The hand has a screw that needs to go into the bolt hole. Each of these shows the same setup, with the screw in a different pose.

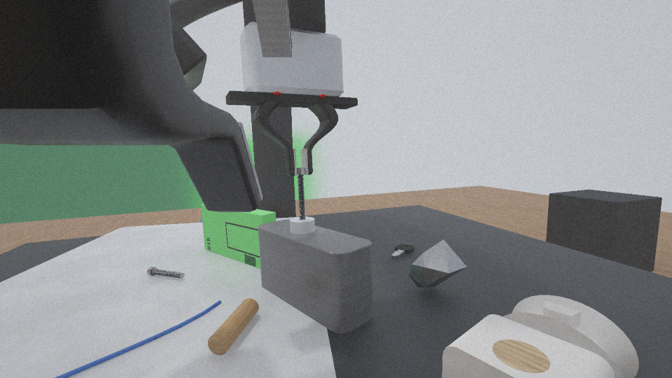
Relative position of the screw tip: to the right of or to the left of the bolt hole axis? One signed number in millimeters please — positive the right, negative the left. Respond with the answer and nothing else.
0.1
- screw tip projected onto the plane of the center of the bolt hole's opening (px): (302, 219)

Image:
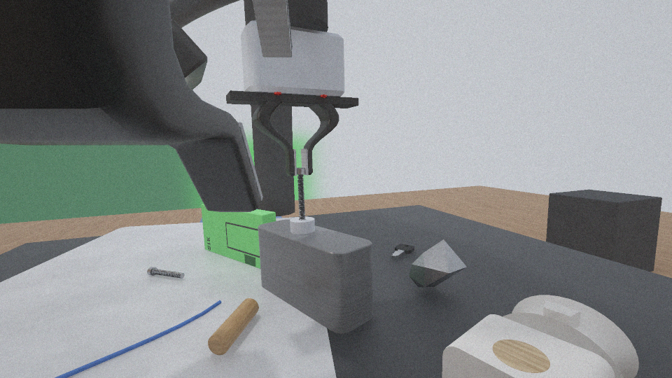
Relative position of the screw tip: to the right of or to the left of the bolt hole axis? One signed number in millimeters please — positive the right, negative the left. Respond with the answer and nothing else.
0.0
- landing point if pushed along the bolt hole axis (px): (302, 219)

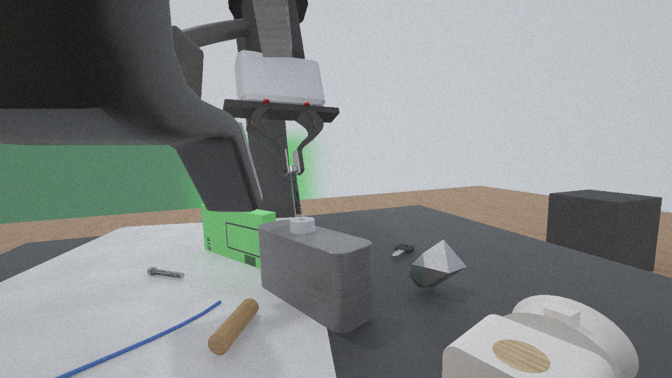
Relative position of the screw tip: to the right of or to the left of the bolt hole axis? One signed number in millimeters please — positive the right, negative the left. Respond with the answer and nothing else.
-2.4
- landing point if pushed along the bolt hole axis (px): (299, 219)
